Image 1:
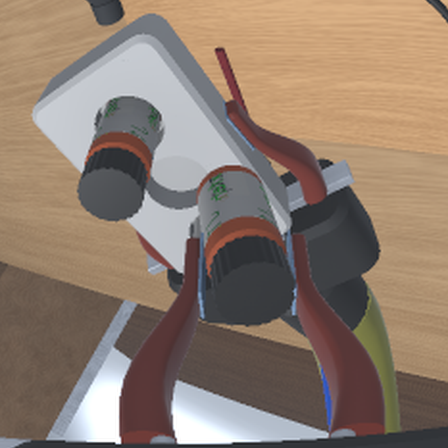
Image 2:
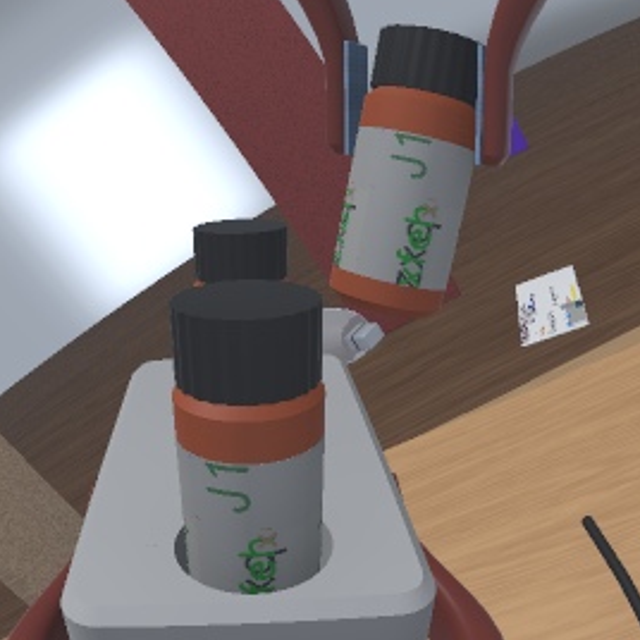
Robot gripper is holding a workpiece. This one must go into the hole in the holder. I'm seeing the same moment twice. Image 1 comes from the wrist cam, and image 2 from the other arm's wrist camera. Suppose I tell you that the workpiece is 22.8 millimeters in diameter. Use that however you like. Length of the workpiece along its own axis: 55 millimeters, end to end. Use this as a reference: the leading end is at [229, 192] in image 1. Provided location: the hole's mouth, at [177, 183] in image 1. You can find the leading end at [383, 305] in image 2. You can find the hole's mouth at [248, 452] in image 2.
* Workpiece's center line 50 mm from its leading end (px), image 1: [253, 284]
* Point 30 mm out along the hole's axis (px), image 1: [171, 233]
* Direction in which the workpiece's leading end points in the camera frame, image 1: [-0.15, -0.56, 0.82]
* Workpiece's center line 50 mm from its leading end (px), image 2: [432, 63]
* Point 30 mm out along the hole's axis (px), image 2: [244, 314]
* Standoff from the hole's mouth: 30.1 mm
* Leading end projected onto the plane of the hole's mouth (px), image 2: [375, 437]
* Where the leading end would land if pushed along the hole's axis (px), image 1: [229, 144]
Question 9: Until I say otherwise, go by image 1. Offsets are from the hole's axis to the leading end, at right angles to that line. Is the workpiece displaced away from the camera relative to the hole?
No
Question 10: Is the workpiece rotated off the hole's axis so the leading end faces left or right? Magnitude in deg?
Left, 6 deg
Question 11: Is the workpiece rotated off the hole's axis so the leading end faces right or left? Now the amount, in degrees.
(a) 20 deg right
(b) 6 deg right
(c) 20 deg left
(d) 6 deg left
d
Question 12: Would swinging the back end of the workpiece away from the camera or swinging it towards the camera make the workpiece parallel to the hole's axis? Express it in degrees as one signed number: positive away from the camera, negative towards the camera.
9
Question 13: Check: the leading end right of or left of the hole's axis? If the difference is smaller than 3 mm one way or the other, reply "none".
Right
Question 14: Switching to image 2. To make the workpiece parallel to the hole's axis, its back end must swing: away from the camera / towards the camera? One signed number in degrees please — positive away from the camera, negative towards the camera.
-5
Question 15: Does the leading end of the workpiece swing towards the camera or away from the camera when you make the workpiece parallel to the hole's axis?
Away
